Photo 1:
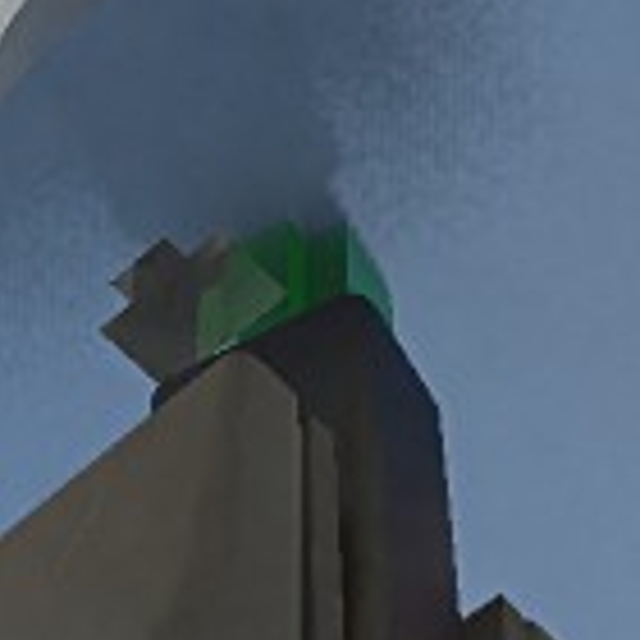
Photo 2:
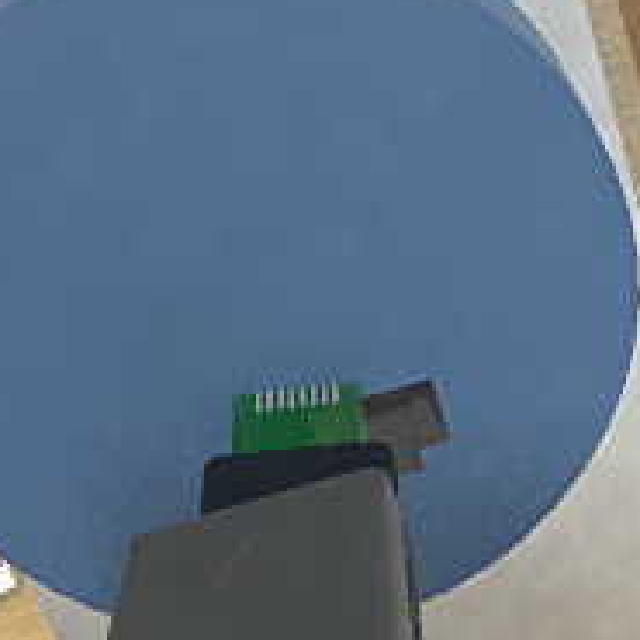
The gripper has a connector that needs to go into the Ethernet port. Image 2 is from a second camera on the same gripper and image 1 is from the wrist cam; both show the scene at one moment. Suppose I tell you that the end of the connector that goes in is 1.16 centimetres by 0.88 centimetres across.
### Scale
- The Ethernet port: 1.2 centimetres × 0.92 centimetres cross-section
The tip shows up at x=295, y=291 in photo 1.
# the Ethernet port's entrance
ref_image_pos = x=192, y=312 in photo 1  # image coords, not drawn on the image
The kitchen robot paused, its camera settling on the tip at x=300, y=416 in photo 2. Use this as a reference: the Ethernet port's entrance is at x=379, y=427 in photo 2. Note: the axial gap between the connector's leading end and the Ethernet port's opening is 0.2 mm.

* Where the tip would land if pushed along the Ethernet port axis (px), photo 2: x=300, y=415
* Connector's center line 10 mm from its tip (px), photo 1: x=296, y=364

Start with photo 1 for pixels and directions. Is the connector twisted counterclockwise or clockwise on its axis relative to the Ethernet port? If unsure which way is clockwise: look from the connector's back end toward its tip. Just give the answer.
Clockwise

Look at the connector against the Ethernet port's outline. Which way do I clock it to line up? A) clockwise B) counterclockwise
B
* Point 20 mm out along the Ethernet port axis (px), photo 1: x=183, y=471
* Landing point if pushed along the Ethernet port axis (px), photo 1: x=295, y=289
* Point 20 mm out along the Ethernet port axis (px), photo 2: x=392, y=545
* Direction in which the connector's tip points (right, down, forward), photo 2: [0.00, -0.62, 0.78]

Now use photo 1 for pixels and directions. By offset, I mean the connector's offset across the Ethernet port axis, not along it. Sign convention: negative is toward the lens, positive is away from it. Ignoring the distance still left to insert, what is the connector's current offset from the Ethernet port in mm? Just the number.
-2.0

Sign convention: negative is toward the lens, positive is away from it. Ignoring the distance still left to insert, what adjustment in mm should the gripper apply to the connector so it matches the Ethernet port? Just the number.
2.0

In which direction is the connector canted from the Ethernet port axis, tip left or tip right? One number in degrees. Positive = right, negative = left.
+1
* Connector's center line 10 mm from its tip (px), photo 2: x=302, y=473
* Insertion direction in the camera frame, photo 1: [0.02, -0.62, 0.79]
